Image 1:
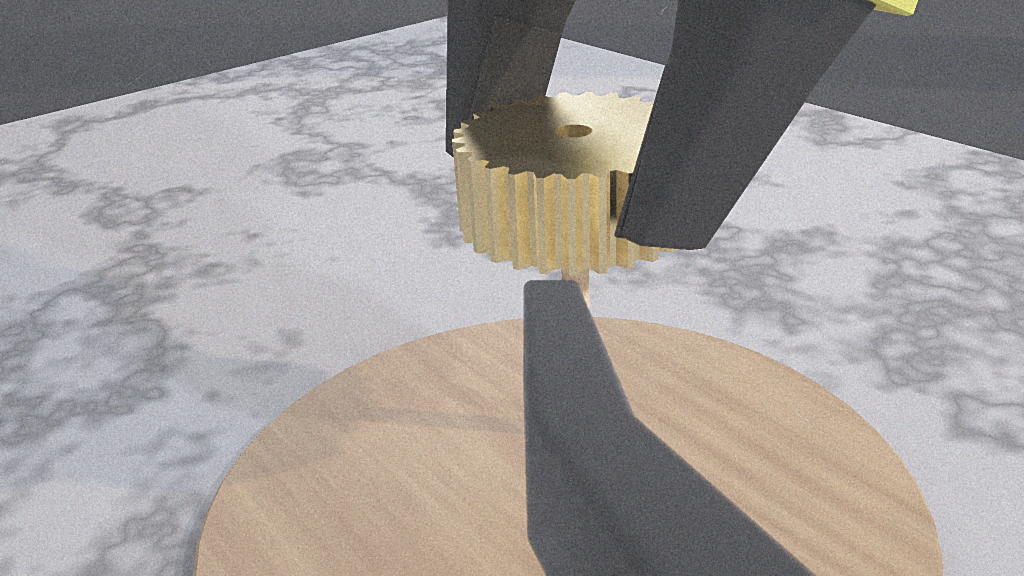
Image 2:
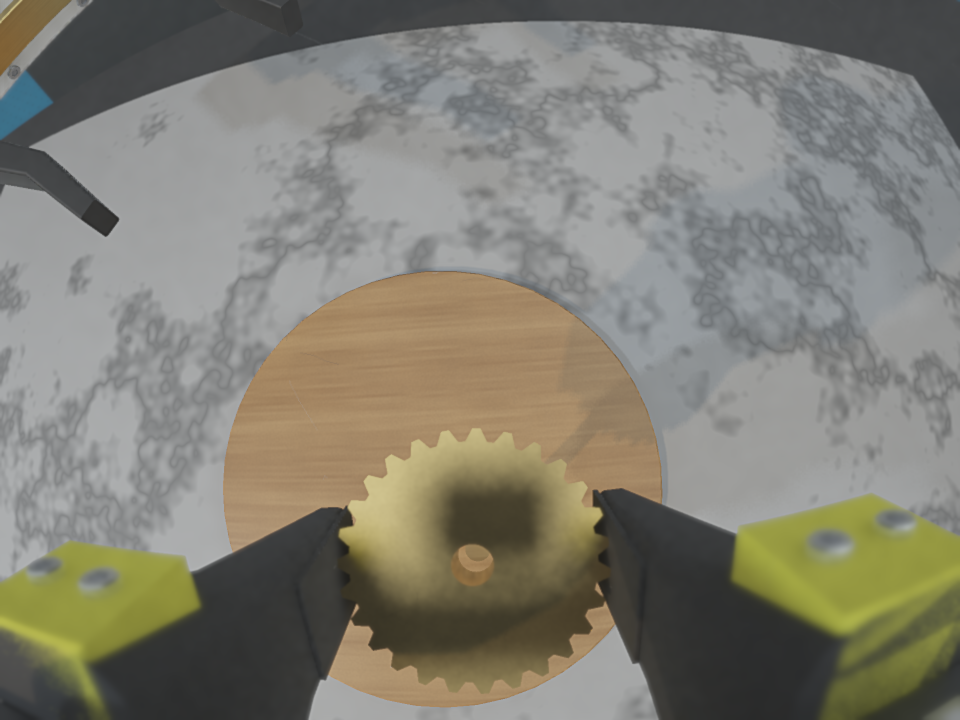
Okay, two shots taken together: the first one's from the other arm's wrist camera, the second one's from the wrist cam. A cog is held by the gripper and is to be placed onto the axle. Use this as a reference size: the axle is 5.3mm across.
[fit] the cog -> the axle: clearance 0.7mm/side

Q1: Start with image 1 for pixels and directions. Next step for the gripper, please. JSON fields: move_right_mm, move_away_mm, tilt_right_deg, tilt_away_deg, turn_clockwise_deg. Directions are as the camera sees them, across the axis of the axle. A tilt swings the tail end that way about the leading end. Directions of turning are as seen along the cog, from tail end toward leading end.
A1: {"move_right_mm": -0.2, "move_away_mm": -0.1, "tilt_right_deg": 0, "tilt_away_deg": 0, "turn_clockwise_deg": 0}
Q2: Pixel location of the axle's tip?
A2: (575, 269)
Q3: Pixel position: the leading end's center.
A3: (575, 219)
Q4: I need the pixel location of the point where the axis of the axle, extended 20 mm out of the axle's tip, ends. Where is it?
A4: (573, 174)
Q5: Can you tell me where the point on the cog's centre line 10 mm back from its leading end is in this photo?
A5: (574, 170)
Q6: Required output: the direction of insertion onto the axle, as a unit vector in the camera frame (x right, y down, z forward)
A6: [0.05, 0.87, 0.49]
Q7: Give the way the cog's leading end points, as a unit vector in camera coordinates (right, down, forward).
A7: [0.05, 0.87, 0.49]
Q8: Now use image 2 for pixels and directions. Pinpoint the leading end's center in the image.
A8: (475, 554)
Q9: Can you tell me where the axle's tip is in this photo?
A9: (477, 549)
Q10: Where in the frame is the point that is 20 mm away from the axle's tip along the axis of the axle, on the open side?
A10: (474, 558)
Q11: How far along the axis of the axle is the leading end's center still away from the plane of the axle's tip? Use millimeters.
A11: 10.7 mm
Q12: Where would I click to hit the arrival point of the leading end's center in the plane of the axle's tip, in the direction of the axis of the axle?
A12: (477, 550)
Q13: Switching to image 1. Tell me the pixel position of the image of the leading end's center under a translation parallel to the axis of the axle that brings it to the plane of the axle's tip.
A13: (576, 269)
